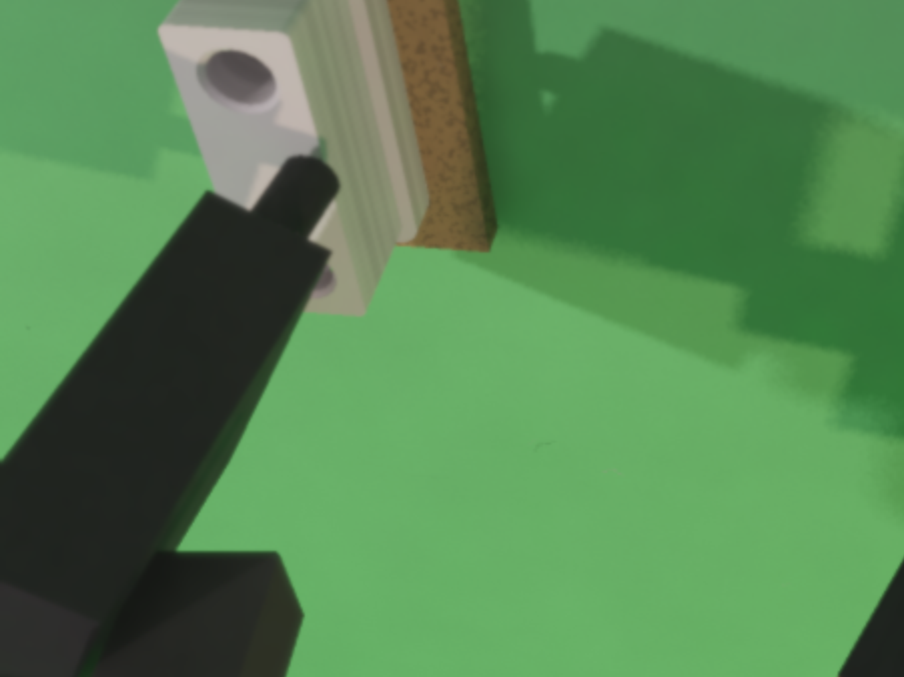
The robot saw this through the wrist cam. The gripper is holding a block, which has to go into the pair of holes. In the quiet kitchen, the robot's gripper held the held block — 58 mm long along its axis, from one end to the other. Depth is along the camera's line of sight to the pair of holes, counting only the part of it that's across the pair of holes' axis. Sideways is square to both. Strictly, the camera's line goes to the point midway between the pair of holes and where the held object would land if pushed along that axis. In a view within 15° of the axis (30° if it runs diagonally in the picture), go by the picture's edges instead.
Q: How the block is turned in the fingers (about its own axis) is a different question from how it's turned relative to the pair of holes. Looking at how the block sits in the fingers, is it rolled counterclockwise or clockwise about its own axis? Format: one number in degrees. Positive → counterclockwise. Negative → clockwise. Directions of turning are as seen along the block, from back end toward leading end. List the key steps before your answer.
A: Across its leading end, its midline runs from (255, 234) to (306, 259)
Square in the fingers, that would run from (255, 243) to (306, 251)
So it's rolled about 28° clockwise
Answer: -28
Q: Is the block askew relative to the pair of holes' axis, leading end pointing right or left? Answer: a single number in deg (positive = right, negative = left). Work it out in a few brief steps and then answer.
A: Leading end at (281, 247)
50 mm back along its center line: (34, 617)
If it were straight, that would be at (83, 623)
The difference has a component of 46.0 px left
At about 11.1 px/mm, that's 46.0 / 11.1 = 4.1 mm
Its back end leans asin(4.1 / 50) = 5° that way, so its leading end points right
Answer: 5
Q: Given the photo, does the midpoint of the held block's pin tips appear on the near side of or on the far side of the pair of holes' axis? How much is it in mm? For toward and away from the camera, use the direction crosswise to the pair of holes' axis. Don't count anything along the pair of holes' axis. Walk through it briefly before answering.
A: Leading end at (281, 247), pair of holes at (270, 183)
Gap along the axis ≈ 1.7 mm
Pushed straight in, it lands at (286, 237)
Its miss has a component of 42.8 px to the far side
Scale that way ≈ 5.36 px/mm
Offset = 42.8 / 5.36 = 8.0 mm
Answer: 8.0 mm to the far side
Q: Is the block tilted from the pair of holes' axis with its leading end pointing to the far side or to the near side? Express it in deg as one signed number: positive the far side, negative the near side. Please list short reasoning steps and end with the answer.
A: Leading end at (281, 247)
50 mm back along its center line: (34, 617)
If it were straight, that would be at (83, 623)
The difference has a component of 14.0 px to the far side
At about 4.81 px/mm, that's 14.0 / 4.81 = 2.9 mm
Its back end leans asin(2.9 / 50) = 3° that way, so its leading end points to the near side
Answer: -3
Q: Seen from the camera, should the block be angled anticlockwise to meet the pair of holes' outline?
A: Yes
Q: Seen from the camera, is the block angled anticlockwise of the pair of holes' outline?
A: No
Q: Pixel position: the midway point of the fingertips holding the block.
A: (51, 576)
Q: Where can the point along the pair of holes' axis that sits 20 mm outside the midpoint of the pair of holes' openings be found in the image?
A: (200, 308)
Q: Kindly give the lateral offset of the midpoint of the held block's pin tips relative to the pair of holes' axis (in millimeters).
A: 9.2
